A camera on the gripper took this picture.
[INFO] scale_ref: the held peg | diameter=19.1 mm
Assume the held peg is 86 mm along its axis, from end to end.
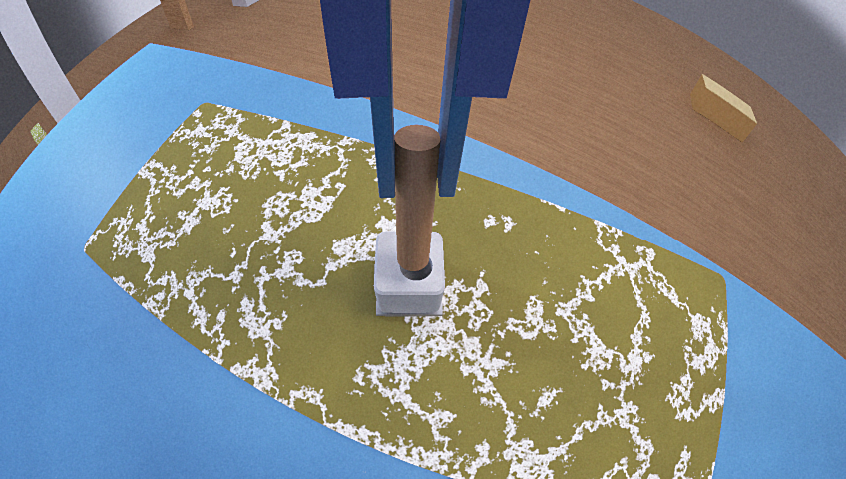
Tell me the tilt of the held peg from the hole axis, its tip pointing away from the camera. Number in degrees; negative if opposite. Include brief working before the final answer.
If it were straight, the held peg would be seen about 27° from end-on
It's seen about 35° from end-on
Its tail end leans 35 - 27 = 8° farther from the camera, so its tip points closer to the camera
Answer: -8
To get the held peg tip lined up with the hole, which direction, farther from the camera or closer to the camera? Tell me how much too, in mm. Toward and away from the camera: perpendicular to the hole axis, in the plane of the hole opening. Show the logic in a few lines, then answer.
Tip at (413, 257), hole at (416, 265)
Gap along the axis ≈ 14.6 mm
Pushed straight in, it lands at (412, 268)
Its miss has a component of 2.8 px closer to the camera
Scale that way ≈ 1.43 px/mm
Offset = 2.8 / 1.43 = 2.0 mm
Answer: farther, 2.0 mm
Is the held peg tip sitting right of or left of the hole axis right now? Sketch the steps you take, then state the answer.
Tip at (413, 257), hole at (416, 265)
Gap along the axis ≈ 14.6 mm
Pushed straight in, it lands at (412, 268)
Its miss has a component of 3.3 px left
Scale that way ≈ 1.59 px/mm
Offset = 3.3 / 1.59 = 2.1 mm
Answer: left
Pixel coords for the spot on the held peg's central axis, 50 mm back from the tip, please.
(415, 197)
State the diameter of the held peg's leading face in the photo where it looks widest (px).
32 px
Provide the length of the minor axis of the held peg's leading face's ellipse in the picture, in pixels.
26 px
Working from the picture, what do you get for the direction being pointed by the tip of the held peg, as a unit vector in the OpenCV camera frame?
[-0.04, 0.62, 0.78]
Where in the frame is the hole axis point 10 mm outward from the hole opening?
(416, 258)
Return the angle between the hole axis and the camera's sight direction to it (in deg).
26°
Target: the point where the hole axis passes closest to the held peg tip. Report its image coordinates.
(416, 255)
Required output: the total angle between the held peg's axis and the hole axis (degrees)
8°
